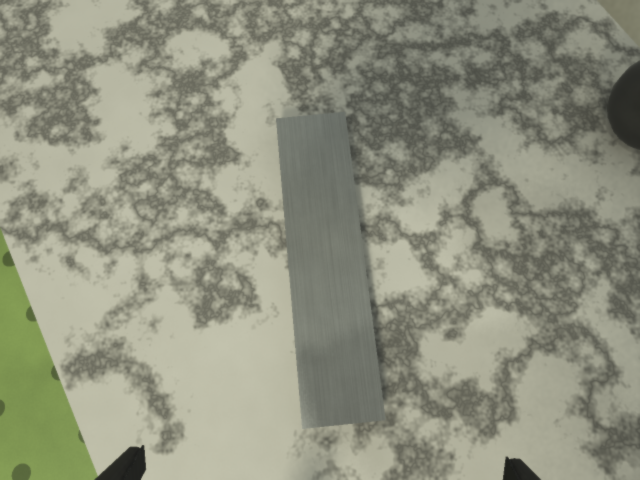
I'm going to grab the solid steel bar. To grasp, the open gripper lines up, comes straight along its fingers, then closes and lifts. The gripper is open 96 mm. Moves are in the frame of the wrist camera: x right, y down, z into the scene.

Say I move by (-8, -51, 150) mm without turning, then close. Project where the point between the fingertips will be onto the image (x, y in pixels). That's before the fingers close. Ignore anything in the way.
(307, 255)

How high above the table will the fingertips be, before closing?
8 mm

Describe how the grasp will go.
It's held firmly, and lifts cleanly.
